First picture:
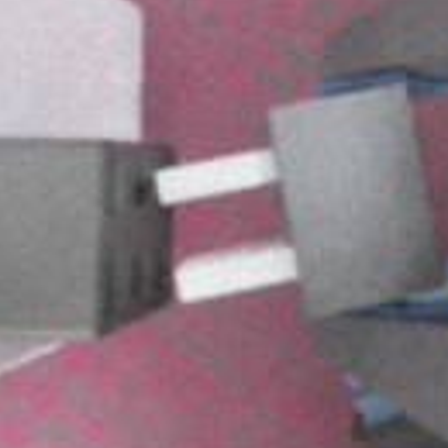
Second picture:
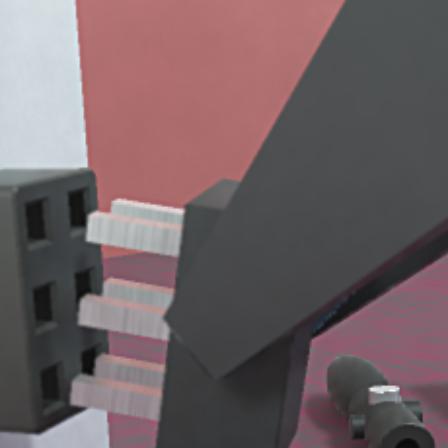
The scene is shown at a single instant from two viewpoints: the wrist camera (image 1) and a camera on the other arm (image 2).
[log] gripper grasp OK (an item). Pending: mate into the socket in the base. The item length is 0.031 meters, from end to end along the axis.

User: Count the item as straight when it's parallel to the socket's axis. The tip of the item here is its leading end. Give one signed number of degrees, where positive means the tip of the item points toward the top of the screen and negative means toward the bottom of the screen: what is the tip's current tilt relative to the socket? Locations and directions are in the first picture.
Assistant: -13
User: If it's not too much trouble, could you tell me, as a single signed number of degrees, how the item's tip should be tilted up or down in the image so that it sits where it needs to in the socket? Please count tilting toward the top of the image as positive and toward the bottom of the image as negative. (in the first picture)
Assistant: +13°
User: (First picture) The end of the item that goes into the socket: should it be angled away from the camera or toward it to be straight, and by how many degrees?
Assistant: Away from the camera, 10°
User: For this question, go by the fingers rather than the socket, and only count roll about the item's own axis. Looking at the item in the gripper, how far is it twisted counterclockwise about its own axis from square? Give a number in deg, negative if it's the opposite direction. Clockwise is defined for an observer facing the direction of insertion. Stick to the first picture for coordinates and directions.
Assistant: +2
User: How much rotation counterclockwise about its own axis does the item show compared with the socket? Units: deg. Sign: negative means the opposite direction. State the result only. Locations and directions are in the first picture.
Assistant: 0
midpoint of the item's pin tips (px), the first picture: [175, 232]
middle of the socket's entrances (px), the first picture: [141, 231]
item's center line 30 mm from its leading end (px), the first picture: [396, 187]
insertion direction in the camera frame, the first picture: [-1.00, -0.02, 0.06]
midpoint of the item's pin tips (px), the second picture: [94, 300]
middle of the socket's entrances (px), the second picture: [67, 299]
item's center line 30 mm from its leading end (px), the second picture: [295, 336]
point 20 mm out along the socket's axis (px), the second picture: [190, 303]
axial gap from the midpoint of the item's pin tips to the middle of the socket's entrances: 4.6 mm
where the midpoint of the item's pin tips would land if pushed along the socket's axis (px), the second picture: [67, 299]
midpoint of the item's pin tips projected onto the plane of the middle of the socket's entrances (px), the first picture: [141, 231]
